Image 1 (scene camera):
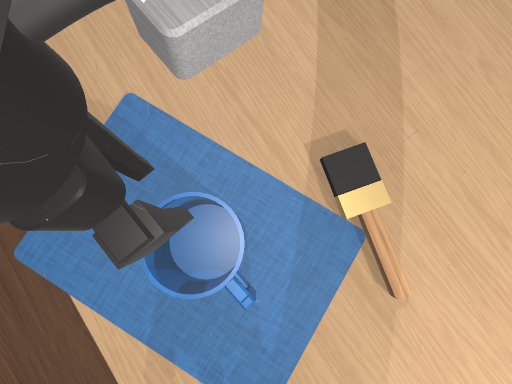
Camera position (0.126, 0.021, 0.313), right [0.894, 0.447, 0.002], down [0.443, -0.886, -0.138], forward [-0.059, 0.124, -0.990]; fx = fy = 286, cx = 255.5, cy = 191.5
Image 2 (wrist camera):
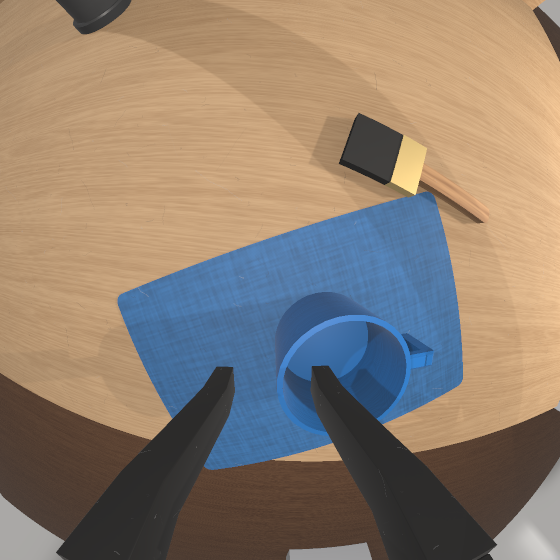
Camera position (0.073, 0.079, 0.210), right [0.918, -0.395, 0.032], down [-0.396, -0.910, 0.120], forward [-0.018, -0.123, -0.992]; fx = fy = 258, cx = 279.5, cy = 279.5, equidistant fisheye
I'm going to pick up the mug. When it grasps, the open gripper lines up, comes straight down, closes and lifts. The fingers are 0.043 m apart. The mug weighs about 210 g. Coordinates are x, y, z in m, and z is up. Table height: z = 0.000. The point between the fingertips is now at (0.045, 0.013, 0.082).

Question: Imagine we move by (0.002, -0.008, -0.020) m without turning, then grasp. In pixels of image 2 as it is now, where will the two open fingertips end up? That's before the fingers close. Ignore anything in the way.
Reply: (246, 373) and (313, 372)

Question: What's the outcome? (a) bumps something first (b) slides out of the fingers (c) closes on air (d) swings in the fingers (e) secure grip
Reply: e

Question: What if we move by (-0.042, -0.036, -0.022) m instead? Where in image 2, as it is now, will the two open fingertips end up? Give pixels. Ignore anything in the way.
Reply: (209, 422) and (268, 424)

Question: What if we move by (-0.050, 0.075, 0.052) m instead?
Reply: (42, 311) and (116, 317)

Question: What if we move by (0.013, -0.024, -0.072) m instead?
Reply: (271, 356) and (322, 355)

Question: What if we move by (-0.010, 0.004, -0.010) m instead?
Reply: (217, 371) and (290, 372)

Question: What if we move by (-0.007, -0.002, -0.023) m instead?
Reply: (229, 368) and (296, 368)

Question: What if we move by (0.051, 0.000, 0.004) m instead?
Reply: (321, 348) and (395, 343)

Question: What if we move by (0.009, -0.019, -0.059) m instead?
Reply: (265, 359) and (319, 358)
